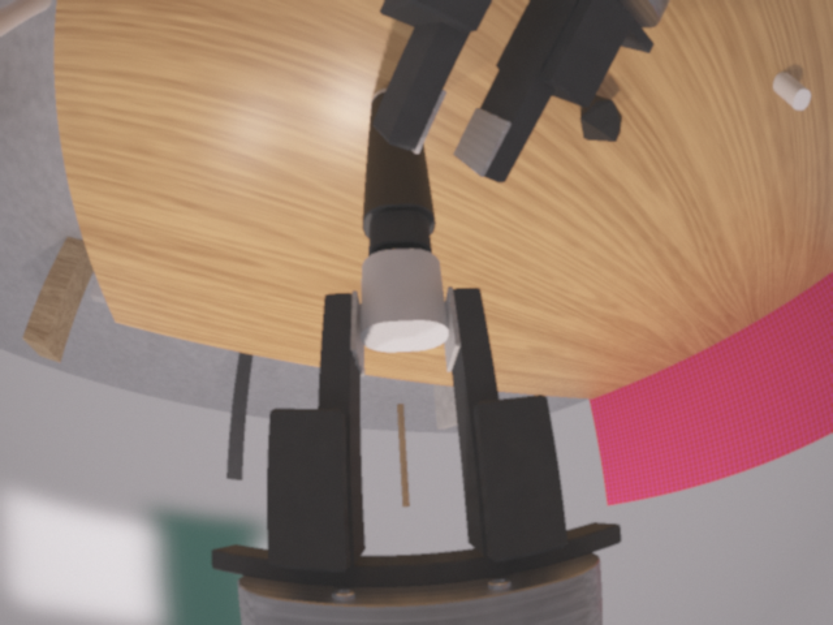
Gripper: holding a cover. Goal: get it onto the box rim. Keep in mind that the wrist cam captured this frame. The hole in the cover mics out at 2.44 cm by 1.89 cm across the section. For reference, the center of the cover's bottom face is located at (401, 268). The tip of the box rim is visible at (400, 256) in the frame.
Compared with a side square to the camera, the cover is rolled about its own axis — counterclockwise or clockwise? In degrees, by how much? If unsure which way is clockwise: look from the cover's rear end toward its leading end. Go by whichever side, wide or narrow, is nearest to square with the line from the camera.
clockwise, 1 degree
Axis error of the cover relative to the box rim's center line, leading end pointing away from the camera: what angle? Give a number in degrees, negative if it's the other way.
0
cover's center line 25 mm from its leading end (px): (404, 334)
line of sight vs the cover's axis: 53 degrees
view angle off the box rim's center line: 51 degrees
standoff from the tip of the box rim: 5 mm
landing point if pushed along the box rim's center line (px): (400, 256)
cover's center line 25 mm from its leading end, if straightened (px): (404, 334)
